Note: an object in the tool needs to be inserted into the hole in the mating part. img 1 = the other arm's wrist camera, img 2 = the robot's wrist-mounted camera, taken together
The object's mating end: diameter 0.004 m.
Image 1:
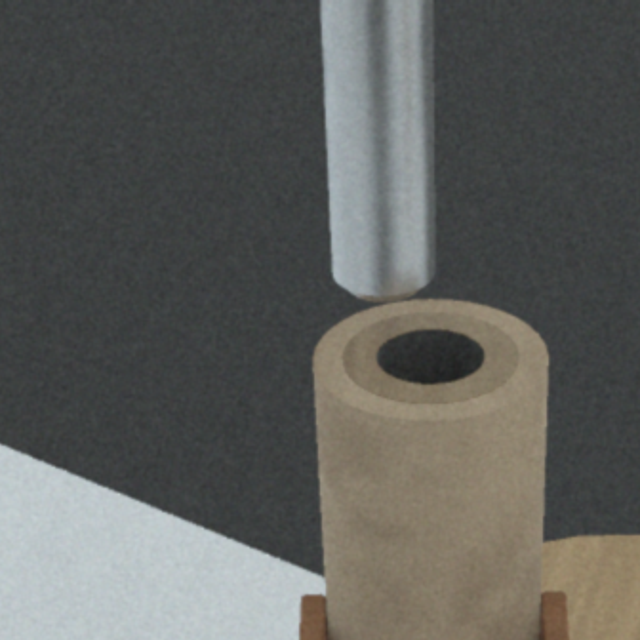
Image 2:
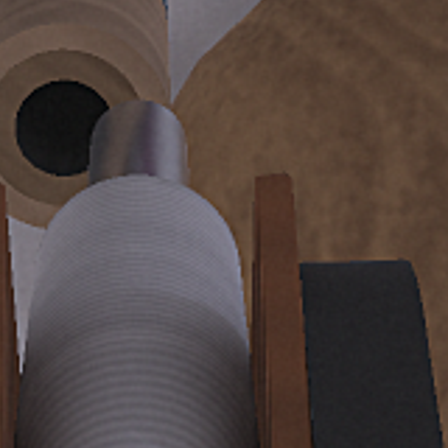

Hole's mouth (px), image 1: x=430, y=357
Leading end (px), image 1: x=384, y=284
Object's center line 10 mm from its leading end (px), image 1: x=377, y=37
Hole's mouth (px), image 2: x=64, y=128
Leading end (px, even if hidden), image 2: x=138, y=142
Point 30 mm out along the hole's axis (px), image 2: x=38, y=366
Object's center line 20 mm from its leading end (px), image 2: x=137, y=291
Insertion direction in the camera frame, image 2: [0.01, -0.24, 0.97]
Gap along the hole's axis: 1.8 mm
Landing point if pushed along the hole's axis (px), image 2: x=138, y=131
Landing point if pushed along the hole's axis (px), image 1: x=385, y=324
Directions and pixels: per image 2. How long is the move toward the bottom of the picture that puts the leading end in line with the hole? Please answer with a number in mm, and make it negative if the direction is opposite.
-0.2
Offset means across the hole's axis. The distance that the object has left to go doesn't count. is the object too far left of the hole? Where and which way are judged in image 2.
no
